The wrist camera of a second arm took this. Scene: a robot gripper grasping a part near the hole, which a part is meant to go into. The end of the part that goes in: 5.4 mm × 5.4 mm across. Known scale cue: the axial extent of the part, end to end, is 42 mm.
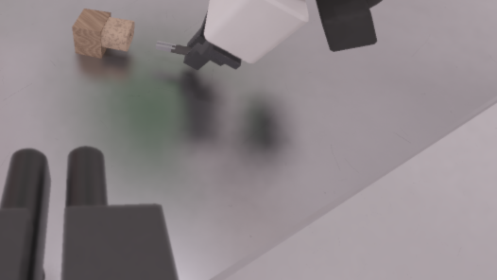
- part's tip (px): (156, 44)
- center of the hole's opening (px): (130, 34)
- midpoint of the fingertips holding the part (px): (192, 56)
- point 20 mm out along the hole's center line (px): (152, 38)
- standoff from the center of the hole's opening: 25 mm
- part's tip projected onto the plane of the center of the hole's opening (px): (129, 40)

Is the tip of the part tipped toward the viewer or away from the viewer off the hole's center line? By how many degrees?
Can't tell exactly from this view: probably between 18.0° toward and 23.0° away. I'd look again from closer, or from another side.

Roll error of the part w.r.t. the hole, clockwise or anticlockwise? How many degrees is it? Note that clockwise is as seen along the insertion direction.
Unclear from this view: probably between 41.0° clockwise and 36.0° anticlockwise. I'd look again from closer, or from another side.

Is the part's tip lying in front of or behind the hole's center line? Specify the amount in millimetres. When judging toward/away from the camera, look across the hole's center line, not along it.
Can't tell exactly from this view: somewhere between 15 mm in front and 7 mm behind. I'd look again from closer, or from another side.

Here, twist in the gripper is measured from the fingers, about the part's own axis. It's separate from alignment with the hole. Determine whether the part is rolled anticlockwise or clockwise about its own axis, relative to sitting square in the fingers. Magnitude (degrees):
Can't tell exactly from this view: probably between 57.0° clockwise and 20.0° anticlockwise. A closer look or another angle would help.
